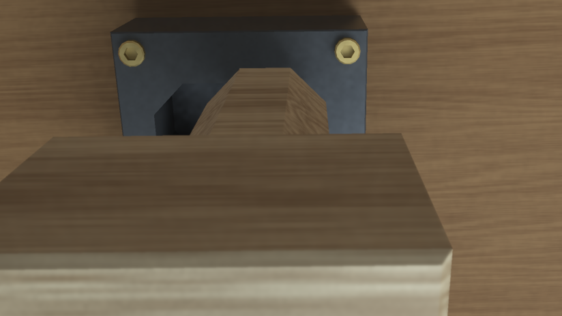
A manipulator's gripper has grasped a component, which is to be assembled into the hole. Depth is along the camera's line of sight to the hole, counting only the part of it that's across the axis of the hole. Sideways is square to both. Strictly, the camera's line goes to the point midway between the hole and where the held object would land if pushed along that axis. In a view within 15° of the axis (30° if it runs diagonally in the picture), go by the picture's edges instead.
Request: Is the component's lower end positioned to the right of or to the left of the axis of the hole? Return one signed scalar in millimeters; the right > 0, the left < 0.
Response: 13.8
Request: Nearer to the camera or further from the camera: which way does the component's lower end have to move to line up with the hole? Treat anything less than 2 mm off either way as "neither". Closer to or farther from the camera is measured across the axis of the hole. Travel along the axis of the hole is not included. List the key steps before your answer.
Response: Leading end at (267,126), hole at (208,135)
Gap along the axis ≈ 19.8 mm
Pushed straight in, it lands at (271,106)
Its miss has a component of 48.0 px nearer to the camera
Scale that way ≈ 3.43 px/mm
Offset = 48.0 / 3.43 = 14.0 mm
Final answer: further
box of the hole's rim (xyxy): [154, 83, 262, 184]
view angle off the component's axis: 17°
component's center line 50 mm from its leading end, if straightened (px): (252,203)
